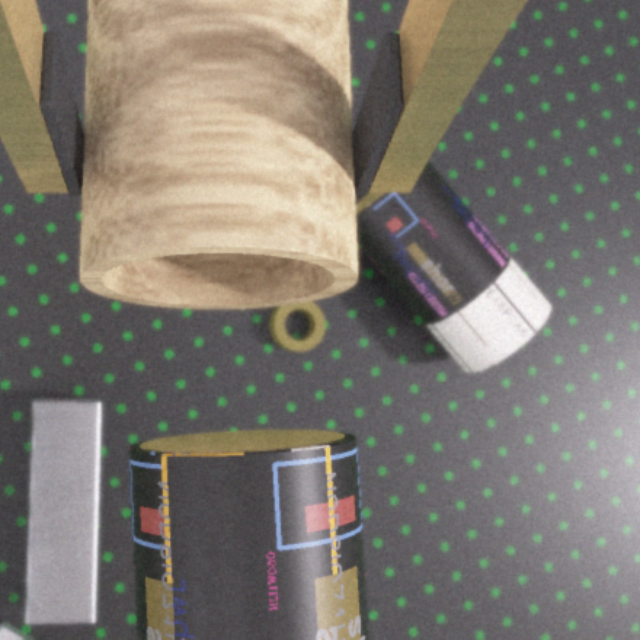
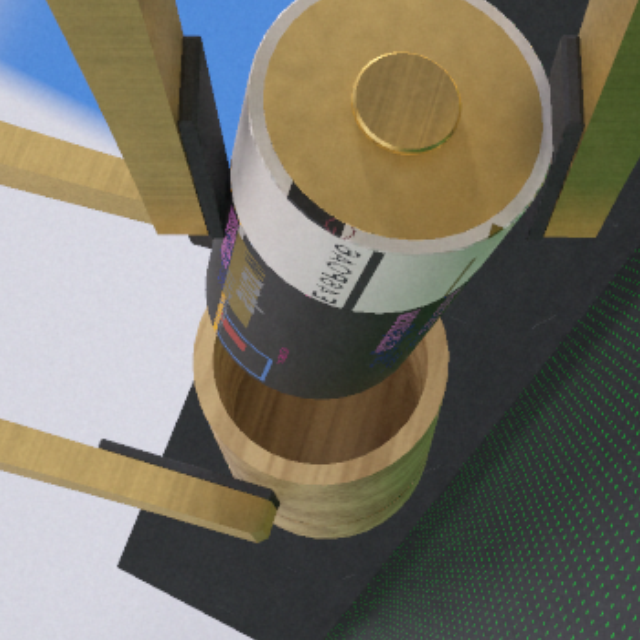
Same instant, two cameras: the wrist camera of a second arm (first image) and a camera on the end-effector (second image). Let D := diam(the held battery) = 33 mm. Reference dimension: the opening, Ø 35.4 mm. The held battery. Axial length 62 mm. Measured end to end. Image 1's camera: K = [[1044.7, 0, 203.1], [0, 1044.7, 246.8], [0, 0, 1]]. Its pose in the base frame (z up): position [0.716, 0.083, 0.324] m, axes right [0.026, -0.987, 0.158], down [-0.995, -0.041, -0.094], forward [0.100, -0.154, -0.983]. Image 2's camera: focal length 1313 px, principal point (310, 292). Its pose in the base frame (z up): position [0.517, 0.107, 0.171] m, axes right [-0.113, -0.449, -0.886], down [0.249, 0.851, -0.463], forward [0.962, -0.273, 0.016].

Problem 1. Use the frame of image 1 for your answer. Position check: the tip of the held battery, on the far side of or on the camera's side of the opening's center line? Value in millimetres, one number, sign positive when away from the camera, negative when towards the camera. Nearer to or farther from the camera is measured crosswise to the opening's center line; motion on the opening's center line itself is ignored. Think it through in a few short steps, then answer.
Image 1: leading end at (242, 439), opening at (218, 282)
Image 2: leading end at (316, 291), opening at (320, 357)
Let g be the gap along the axis, d the offset away from image 1's camera, and s the offset to the right in image 1
s ≈ 3.3 mm
In image 1 it looks 22.9 mm out along the axis: 0.97 g + 0.22 d = 22.9
In image 2 it looks 0.3 mm across the axis (right is positive): 0.94 d + 0.35 s = 0.3
Solving: g = 23.8 mm, d = -0.9 mm
Answer: -0.9

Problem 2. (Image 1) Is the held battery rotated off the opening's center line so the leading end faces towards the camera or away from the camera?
towards

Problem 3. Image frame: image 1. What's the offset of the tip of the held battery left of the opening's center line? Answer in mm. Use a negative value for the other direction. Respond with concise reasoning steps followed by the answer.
Leading end at (242, 439), opening at (218, 282)
Gap along the axis ≈ 23.7 mm
Pushed straight in, it lands at (240, 280)
Its miss has a component of 22.1 px right
Scale that way ≈ 6.6 px/mm
Offset = 22.1 / 6.6 = 3.3 mm
Answer: -3.3

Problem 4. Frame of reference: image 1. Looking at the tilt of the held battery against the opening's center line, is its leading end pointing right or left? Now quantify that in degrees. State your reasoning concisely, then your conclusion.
Leading end at (242, 439)
20 mm back along its center line: (249, 580)
If it were straight, that would be at (243, 584)
The difference has a component of 6.6 px right
At about 7.05 px/mm, that's 6.6 / 7.05 = 0.9 mm
Its back end leans asin(0.9 / 20) = 3° that way, so its leading end points left
Answer: left, 3°
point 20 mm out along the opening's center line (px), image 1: (219, 414)
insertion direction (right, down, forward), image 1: [0.00, -0.97, 0.26]
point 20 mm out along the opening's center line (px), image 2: (317, 321)
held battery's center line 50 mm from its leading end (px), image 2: (384, 150)
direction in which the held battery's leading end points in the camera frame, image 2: [-0.15, 0.31, 0.94]
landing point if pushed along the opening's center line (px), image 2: (320, 337)

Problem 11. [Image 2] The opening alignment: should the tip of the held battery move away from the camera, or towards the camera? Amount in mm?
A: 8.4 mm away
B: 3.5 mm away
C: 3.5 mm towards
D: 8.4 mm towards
C

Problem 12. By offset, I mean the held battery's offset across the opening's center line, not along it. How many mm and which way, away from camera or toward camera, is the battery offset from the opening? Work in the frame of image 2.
3.5 mm away from the camera.

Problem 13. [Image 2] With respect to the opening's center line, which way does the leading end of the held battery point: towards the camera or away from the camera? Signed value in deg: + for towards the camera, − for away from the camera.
-1
